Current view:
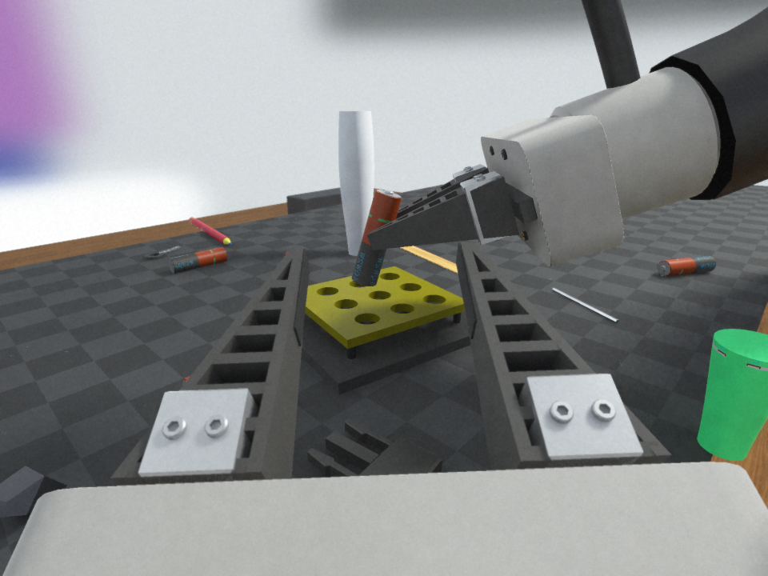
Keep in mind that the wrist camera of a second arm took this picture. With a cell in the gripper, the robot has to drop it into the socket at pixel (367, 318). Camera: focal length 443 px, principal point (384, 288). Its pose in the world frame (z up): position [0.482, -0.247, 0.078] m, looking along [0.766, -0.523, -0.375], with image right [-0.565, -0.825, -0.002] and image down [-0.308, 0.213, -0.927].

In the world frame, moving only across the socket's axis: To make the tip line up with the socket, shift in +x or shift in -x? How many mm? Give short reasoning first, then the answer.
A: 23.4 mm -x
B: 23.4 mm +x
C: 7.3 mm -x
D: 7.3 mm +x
Move right ≈ 1.6 mm, along [-0.53, -0.85, 0.00]
Move away from the camera ≈ 9.6 mm, along [0.85, -0.53, 0.00]
x: 1.6 × -0.53 + 9.6 × 0.85 = 7.3 mm
=> D
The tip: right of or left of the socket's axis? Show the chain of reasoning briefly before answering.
Tip at (363, 281), socket at (367, 318)
Gap along the axis ≈ 27.6 mm
Pushed straight in, it lands at (364, 326)
Its miss has a component of 2.7 px left
Scale that way ≈ 1.71 px/mm
Offset = 2.7 / 1.71 = 1.6 mm
=> Left
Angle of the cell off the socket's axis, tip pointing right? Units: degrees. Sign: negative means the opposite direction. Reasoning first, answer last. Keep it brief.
Tip at (363, 281)
50 mm back along its center line: (388, 193)
If it were straight, that would be at (361, 189)
The difference has a component of 26.8 px right
At about 1.95 px/mm, that's 26.8 / 1.95 = 13.7 mm
Its rear end leans asin(13.7 / 50) = 16° that way, so its tip points left
=> -16
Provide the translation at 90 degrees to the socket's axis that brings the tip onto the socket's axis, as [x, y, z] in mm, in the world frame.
[7.3, -6.4, 0.0]
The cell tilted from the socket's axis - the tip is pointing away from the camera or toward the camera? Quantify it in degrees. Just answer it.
0°
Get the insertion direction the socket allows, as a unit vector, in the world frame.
[0.00, 0.00, -1.00]
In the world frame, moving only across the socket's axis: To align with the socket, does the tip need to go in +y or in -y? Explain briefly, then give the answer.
Move right ≈ 1.6 mm, along [-0.53, -0.85, 0.00]
Move away from the camera ≈ 9.6 mm, along [0.85, -0.53, 0.00]
y: 1.6 × -0.85 + 9.6 × -0.53 = -6.4 mm
=> -y
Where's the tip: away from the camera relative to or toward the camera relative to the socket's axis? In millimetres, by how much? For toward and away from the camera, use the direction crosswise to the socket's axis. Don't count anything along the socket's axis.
Toward, 9.6 mm
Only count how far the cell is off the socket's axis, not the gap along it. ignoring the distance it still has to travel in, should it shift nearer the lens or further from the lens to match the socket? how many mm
further from the lens, 9.6 mm
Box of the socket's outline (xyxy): [354, 313, 380, 324]
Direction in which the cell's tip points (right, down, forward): [-0.27, 0.90, 0.34]
